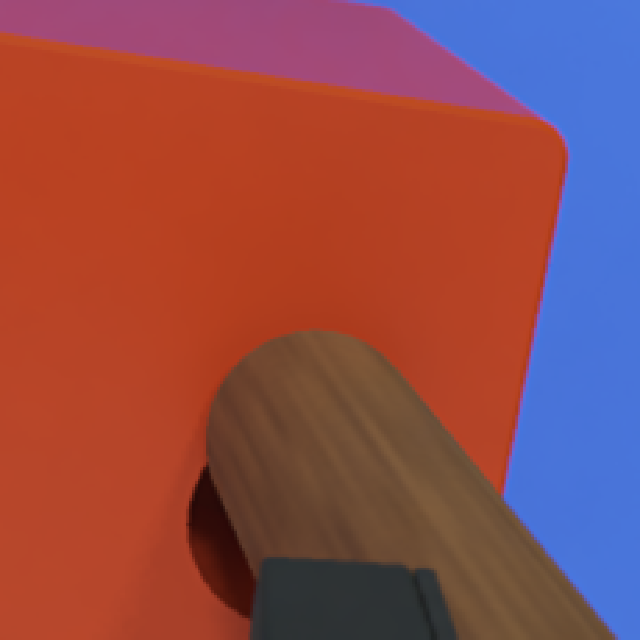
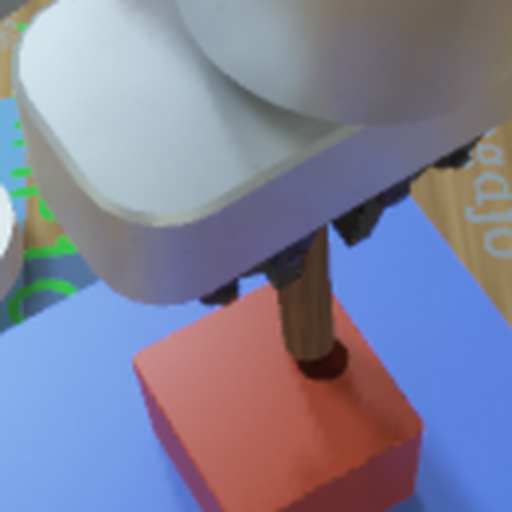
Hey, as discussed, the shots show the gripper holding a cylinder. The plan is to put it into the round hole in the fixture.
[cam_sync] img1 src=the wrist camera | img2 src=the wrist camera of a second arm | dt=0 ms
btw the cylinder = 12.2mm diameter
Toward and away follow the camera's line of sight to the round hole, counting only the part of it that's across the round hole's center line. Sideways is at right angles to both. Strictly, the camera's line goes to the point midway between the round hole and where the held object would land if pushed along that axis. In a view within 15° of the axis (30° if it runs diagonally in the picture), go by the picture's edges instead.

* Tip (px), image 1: (313, 437)
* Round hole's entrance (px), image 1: (298, 521)
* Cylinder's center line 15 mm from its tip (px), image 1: (372, 535)
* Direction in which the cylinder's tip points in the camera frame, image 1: [-0.06, -0.05, 1.00]
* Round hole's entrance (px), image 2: (322, 358)
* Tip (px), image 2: (308, 338)
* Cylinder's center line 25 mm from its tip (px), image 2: (303, 279)
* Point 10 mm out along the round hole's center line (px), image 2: (321, 337)
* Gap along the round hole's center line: 1.4 mm
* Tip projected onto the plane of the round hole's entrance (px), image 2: (308, 341)
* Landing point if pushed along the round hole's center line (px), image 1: (308, 428)
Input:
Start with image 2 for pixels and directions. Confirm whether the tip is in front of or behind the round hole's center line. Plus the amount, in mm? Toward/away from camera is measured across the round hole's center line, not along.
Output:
Behind, 4.6 mm
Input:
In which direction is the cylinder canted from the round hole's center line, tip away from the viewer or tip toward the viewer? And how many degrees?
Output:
Toward, 2.4°
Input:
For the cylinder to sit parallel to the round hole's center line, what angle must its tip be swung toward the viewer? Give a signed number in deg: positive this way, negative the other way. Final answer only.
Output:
-2.4
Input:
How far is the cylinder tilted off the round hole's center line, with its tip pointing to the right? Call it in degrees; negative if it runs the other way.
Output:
1.4
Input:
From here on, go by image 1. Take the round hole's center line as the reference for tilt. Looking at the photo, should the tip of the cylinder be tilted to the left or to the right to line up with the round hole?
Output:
To the right.
